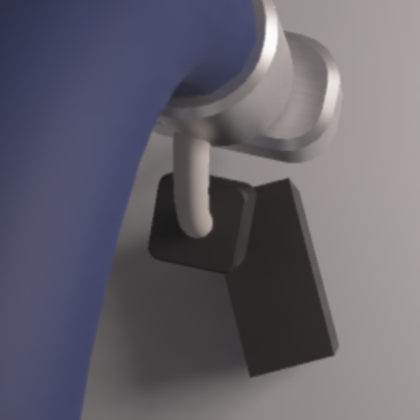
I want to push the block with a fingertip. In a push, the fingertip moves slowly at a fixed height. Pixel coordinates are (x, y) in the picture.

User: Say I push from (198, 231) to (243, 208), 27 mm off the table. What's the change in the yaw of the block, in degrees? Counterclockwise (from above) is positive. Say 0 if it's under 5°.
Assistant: -22
